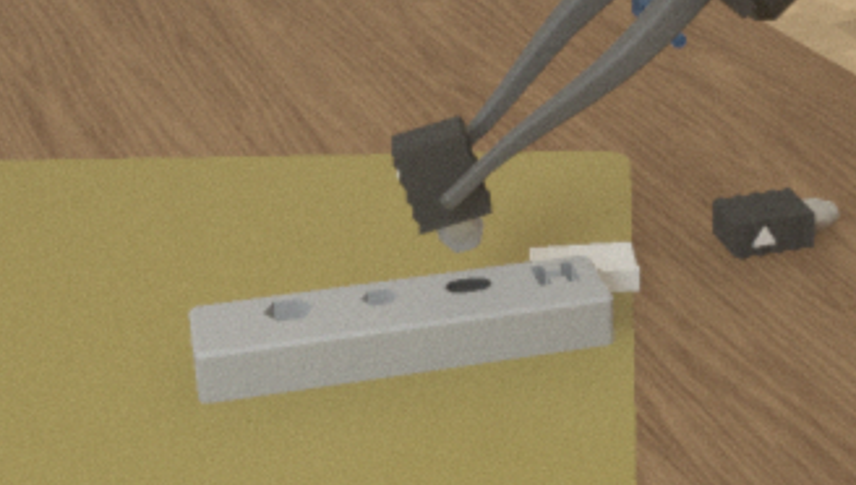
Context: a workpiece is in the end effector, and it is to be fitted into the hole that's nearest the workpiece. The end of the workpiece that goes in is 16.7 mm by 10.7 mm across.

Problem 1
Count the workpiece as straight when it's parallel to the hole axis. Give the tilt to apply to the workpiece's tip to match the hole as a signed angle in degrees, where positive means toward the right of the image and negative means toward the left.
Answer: -15°
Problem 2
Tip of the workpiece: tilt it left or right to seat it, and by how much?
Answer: Left by 15°
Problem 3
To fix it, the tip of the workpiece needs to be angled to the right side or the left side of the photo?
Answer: It needs to be angled to the left side.
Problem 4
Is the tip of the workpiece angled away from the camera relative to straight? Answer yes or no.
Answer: yes
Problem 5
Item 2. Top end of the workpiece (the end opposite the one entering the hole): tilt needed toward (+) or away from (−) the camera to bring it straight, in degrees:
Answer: -6°
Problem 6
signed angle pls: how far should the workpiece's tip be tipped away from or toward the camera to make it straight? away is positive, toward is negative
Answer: -6°
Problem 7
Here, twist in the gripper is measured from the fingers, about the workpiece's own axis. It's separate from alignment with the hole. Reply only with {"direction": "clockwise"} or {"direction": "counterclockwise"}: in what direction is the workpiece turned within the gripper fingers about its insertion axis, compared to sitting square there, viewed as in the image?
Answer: {"direction": "clockwise"}
